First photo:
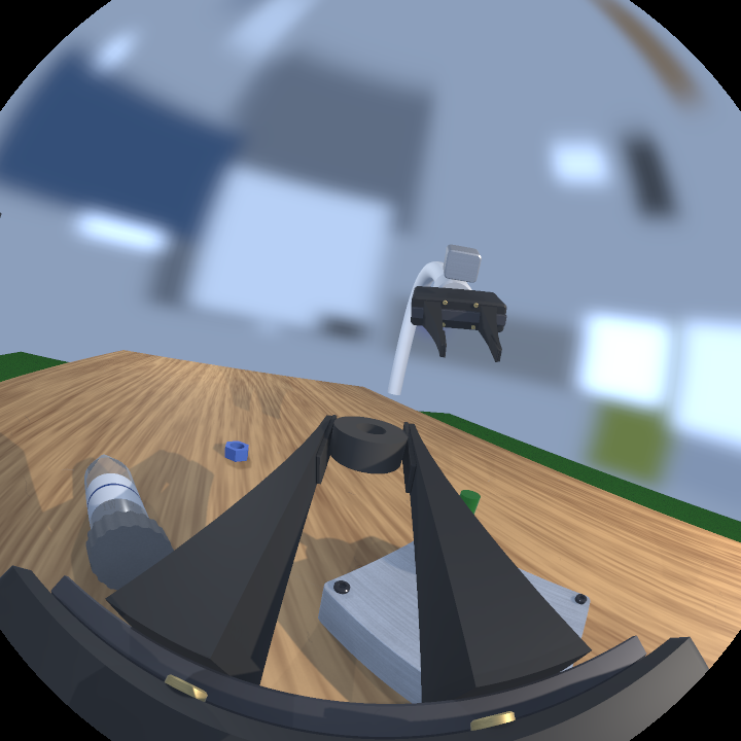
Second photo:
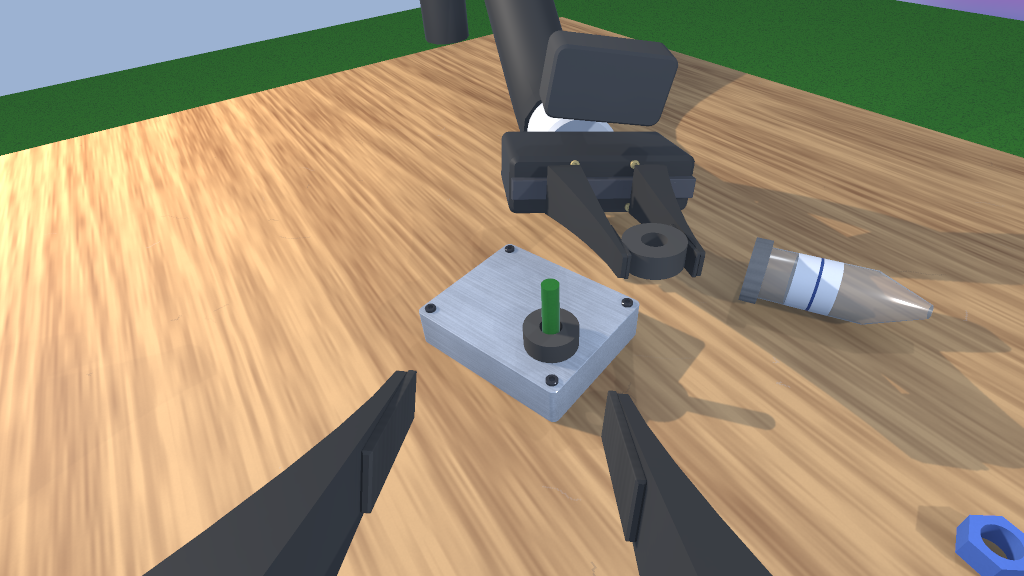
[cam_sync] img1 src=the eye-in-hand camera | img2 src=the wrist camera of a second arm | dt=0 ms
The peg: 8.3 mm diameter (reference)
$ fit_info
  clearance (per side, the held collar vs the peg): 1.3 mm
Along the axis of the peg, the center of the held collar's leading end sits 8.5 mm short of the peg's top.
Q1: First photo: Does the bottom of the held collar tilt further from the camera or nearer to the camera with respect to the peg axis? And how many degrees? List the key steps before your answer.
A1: If it were straight, the held collar would be seen about 69° from end-on
It's seen about 66° from end-on
Its upper end leans 69 - 66 = 3° nearer to the camera, so its bottom points further from the camera
=> 3 degrees further

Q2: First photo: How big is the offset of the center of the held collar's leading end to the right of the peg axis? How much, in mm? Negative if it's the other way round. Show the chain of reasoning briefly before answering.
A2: Bottom at [365, 456], peg at [470, 494]
Gap along the axis ≈ 8.5 mm
Pushed straight on, it lands at [360, 476]
Its miss has a component of 111.8 px to the left
Scale that way ≈ 2.61 px/mm
Offset = 111.8 / 2.61 = 42.8 mm
=> -42.8

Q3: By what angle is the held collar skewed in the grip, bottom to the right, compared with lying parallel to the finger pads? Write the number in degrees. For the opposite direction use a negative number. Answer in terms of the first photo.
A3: -6
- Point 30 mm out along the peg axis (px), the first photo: [492, 422]
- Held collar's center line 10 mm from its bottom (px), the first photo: [370, 431]
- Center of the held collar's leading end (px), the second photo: [651, 261]
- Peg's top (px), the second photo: [550, 284]
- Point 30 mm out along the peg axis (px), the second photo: [549, 227]
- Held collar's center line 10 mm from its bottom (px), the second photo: [654, 242]
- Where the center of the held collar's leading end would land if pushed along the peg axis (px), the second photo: [649, 277]
